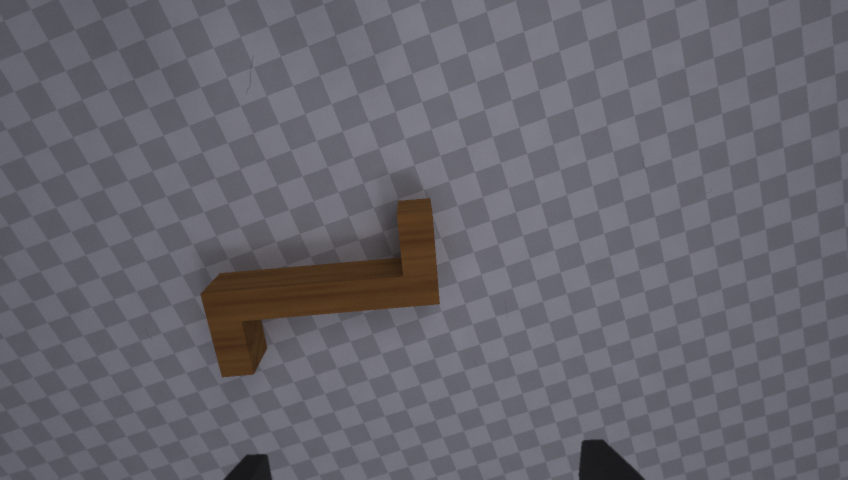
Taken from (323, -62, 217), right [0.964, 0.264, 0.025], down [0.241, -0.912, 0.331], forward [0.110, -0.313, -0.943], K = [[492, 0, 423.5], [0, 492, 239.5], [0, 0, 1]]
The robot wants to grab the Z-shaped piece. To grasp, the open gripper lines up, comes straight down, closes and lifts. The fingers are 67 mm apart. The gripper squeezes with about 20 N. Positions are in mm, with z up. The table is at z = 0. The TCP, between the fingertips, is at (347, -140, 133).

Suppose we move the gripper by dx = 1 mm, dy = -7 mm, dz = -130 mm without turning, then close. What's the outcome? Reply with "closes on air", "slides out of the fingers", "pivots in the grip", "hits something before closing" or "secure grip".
hits something before closing
